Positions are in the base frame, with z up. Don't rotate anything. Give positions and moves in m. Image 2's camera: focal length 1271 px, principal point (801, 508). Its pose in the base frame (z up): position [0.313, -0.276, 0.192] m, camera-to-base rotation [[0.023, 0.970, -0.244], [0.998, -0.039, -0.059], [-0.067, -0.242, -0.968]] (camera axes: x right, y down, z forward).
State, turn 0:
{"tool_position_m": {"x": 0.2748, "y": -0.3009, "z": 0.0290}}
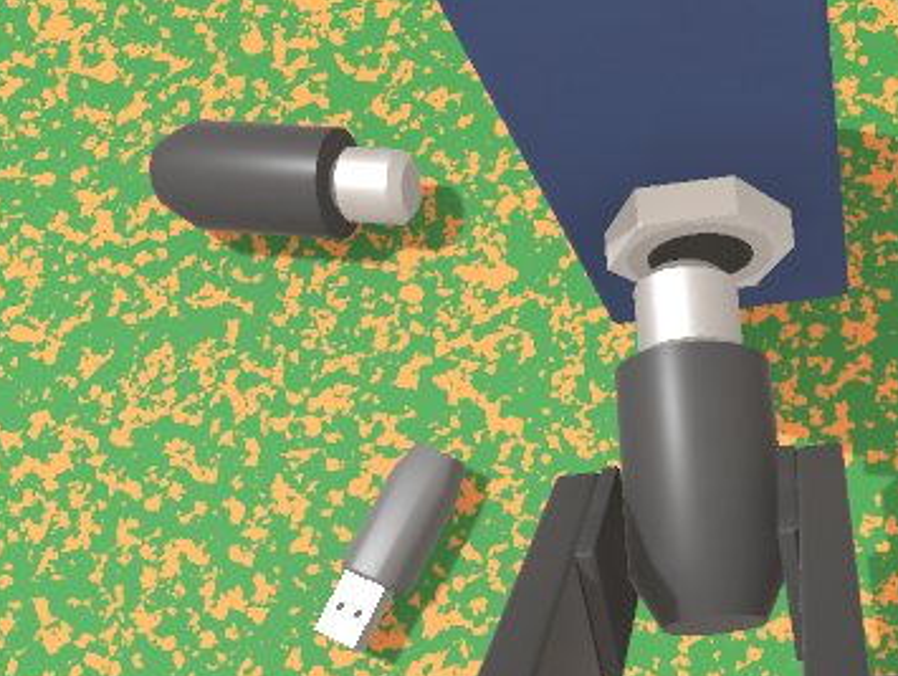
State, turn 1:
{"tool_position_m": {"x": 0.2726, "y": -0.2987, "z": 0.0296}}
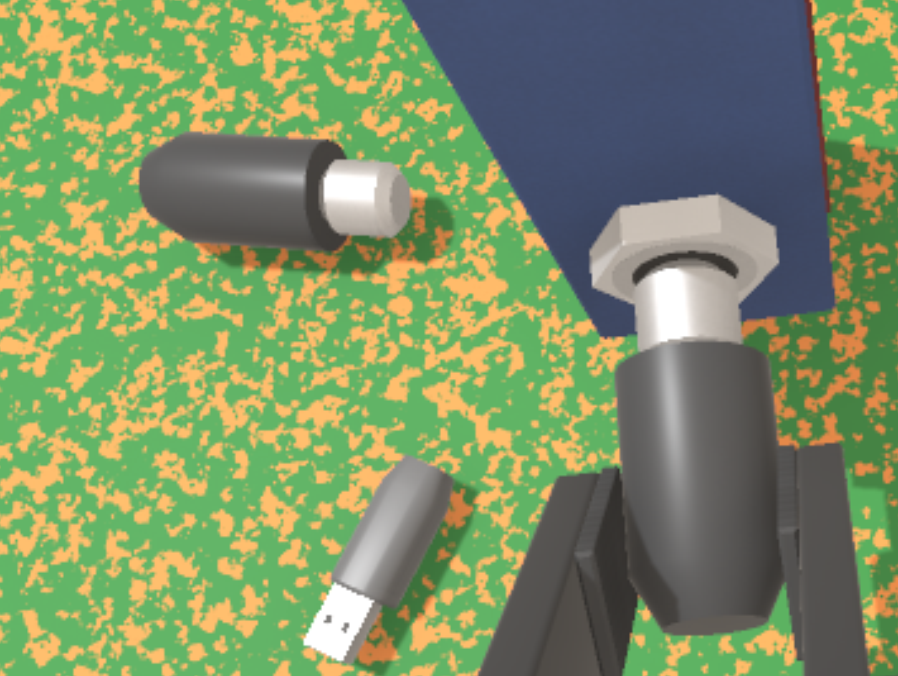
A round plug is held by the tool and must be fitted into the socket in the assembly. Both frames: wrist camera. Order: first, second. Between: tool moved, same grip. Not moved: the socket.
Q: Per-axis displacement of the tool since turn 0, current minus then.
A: {"x": -0.0022, "y": 0.0022, "z": 0.0006}
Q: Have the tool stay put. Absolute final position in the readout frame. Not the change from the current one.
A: {"x": 0.2726, "y": -0.2987, "z": 0.0296}
